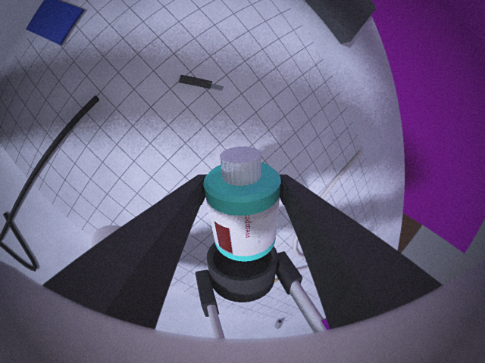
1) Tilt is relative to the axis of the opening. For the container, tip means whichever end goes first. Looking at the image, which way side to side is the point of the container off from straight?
Right
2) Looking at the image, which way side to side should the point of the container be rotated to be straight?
Left
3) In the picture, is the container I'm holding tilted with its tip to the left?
No
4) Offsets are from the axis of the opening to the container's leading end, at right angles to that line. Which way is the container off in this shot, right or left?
It's off to the right.
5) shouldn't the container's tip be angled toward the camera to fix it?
yes
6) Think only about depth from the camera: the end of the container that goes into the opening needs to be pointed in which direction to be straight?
Toward the camera
